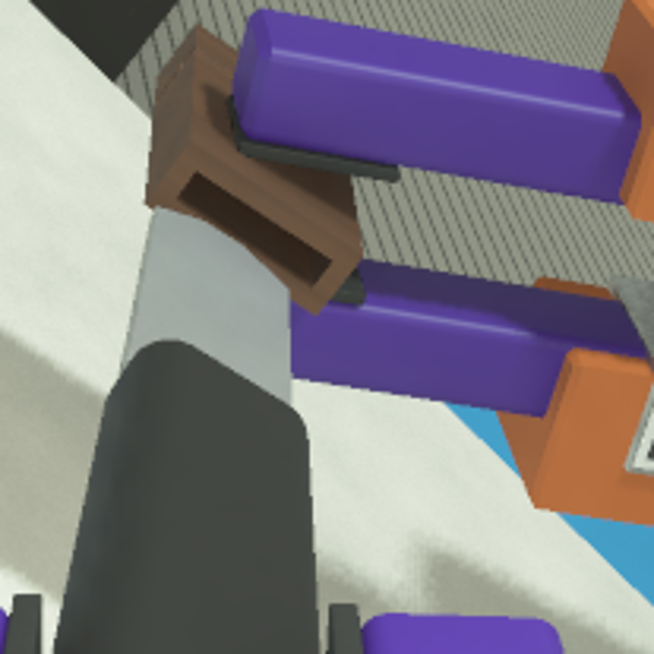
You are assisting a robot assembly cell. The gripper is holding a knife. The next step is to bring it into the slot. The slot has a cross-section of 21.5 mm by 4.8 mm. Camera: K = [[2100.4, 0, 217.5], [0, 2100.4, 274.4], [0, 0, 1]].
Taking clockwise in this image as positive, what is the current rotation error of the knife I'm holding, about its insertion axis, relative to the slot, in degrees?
-2°
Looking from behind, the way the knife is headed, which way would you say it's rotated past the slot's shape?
Counterclockwise.
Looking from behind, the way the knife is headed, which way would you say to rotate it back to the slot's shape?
Clockwise.
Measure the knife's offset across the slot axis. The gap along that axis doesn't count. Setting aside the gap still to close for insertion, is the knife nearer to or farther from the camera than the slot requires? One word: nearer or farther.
nearer
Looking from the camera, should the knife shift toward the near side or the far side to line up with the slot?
Far side
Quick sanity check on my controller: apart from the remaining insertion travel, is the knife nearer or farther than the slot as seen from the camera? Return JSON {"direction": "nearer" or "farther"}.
{"direction": "nearer"}
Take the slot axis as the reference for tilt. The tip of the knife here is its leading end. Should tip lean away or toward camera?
toward
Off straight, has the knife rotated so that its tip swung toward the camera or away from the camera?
Away from the camera
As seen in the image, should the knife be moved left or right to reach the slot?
Right
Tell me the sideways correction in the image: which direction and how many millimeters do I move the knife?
Right, 4.2 mm
